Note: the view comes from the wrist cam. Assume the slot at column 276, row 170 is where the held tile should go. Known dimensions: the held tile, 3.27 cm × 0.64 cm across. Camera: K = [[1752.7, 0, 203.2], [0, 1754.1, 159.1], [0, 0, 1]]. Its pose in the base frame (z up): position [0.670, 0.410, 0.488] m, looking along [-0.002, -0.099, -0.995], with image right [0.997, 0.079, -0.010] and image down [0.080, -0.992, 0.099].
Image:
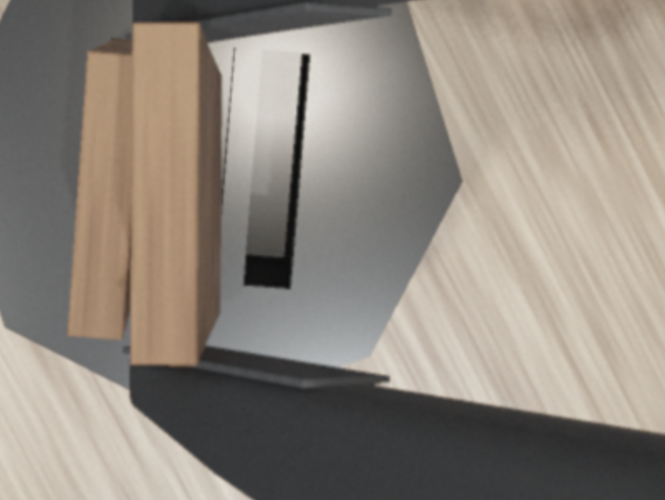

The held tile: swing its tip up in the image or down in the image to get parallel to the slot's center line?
Up
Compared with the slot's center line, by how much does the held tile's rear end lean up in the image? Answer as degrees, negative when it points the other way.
7
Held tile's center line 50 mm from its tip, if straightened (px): (192, 247)
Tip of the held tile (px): (198, 193)
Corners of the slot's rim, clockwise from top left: (262, 49), (311, 53), (291, 289), (242, 285)
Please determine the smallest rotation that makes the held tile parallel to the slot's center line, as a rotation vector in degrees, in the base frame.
[7, 2, 0]
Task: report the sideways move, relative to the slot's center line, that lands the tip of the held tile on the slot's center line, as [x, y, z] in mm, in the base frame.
[10.6, 3.9, 0.0]
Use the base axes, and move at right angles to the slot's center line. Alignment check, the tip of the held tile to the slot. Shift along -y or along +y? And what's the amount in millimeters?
+y, 3.9 mm
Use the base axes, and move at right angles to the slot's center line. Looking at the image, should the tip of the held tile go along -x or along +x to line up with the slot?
+x
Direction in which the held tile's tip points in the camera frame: [0.04, 0.02, 1.00]
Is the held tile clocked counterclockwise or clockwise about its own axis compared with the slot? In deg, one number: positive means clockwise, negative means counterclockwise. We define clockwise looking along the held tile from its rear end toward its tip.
-4
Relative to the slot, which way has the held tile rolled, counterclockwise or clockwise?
Counterclockwise
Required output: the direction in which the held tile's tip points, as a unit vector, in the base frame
[0.04, -0.12, -0.99]
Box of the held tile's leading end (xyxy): [174, 75, 222, 312]
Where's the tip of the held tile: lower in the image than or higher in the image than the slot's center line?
Lower
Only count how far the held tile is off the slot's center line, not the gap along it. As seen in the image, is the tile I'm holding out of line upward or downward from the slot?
downward
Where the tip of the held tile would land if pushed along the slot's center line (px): (198, 192)
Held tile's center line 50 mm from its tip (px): (178, 193)
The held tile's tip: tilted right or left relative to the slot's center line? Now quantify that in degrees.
Right, 2 degrees
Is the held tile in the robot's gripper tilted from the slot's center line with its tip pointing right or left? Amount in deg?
Right, 2 degrees
